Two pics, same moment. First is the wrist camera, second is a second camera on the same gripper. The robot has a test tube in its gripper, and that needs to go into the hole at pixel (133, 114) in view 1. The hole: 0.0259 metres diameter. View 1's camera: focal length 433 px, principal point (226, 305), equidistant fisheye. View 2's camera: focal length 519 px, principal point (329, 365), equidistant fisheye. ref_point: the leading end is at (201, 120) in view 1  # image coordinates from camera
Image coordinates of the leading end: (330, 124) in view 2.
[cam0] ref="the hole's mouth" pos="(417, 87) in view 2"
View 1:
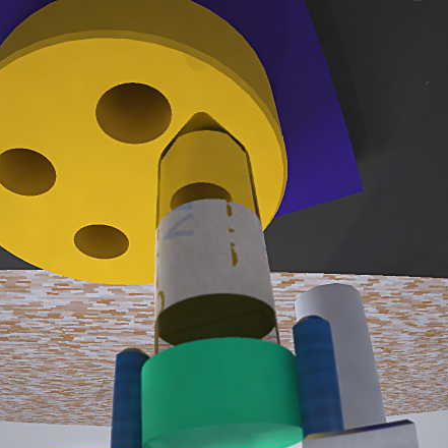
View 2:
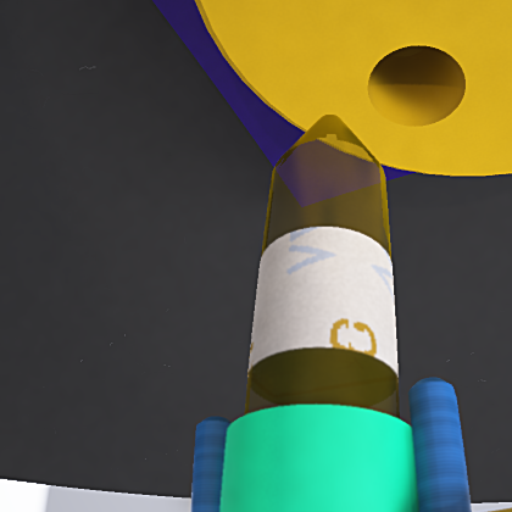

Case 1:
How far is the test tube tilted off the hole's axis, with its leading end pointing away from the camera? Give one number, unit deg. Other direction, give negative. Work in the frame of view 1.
1

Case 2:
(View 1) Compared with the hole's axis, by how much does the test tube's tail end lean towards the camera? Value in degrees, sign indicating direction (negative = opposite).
1

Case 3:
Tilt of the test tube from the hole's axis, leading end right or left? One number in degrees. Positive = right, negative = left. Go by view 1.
-1

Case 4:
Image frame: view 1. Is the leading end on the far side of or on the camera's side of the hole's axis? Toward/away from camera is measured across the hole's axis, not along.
camera's side

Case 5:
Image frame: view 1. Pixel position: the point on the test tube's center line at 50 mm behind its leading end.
(210, 246)

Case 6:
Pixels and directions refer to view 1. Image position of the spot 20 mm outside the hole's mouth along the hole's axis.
(127, 152)

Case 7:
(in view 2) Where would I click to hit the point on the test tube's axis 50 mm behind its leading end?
(325, 284)

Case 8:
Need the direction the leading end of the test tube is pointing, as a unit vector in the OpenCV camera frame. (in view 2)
[0.02, -0.89, 0.46]

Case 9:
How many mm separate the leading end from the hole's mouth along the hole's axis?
11.9 mm

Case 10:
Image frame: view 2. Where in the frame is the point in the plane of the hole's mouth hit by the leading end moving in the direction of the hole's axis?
(329, 99)

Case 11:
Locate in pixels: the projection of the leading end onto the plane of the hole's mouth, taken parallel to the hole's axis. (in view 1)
(200, 99)

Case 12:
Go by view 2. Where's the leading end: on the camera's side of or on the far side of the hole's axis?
far side

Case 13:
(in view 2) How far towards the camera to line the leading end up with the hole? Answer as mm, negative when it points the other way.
0.6

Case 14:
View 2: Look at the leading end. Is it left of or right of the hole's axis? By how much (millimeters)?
left, 23.1 mm

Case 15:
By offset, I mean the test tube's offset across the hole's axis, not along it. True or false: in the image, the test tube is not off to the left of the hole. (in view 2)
False
